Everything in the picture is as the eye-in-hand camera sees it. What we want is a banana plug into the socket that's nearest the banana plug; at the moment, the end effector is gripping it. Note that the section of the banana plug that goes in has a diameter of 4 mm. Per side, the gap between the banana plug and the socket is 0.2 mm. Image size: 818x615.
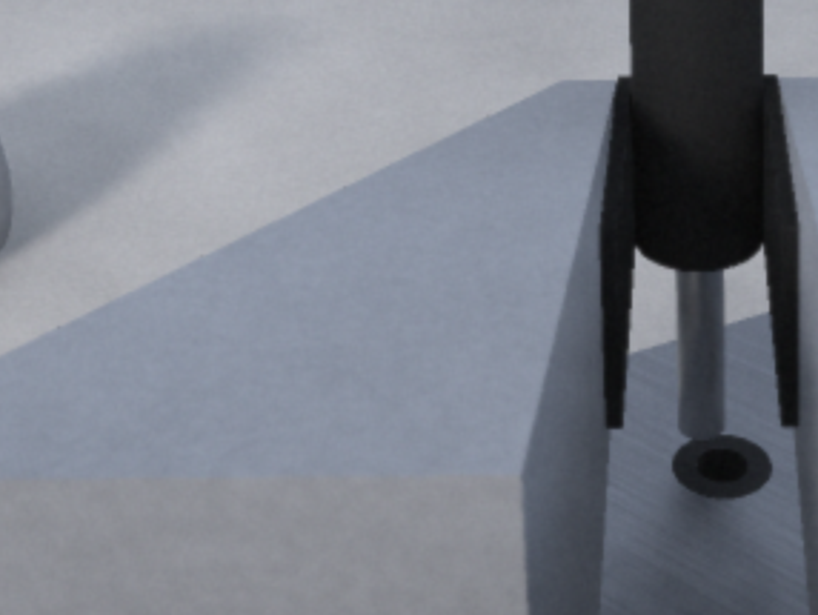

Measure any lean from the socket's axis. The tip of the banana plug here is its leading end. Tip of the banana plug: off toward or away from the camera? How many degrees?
Away, 2°
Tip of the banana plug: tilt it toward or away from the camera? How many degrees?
Toward, 2°
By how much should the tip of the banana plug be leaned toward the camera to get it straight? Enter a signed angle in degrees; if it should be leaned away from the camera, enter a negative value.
2°
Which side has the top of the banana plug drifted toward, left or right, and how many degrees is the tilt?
Left, 2°
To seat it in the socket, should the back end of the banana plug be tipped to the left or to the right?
right
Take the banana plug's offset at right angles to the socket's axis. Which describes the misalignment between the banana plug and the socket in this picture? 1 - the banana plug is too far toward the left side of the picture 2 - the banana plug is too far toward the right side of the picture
1
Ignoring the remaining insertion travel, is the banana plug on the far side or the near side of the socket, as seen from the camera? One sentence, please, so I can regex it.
It is on the far side.
